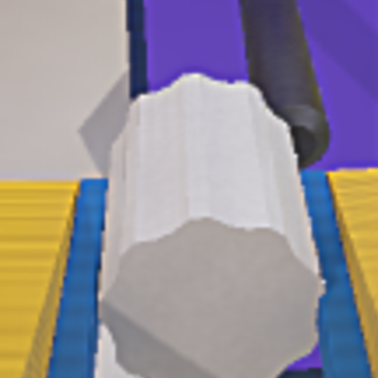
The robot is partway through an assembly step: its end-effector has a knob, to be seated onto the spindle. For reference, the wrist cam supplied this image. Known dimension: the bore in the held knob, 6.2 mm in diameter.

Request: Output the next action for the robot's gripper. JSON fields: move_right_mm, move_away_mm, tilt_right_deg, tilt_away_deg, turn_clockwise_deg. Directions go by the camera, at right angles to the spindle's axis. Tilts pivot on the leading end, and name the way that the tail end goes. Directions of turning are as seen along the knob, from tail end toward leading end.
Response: {"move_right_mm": 7.3, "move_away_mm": 0.3, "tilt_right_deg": -1, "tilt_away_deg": 0, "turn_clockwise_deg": 0}
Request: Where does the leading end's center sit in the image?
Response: [201, 154]
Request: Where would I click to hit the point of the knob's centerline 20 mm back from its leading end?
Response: [210, 292]
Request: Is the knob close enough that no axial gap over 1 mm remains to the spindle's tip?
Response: yes
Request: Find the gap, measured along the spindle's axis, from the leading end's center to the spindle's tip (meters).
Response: 0.0003 m
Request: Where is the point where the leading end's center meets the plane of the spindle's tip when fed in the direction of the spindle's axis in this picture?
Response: [201, 152]
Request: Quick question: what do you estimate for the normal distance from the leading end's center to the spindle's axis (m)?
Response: 0.0073 m
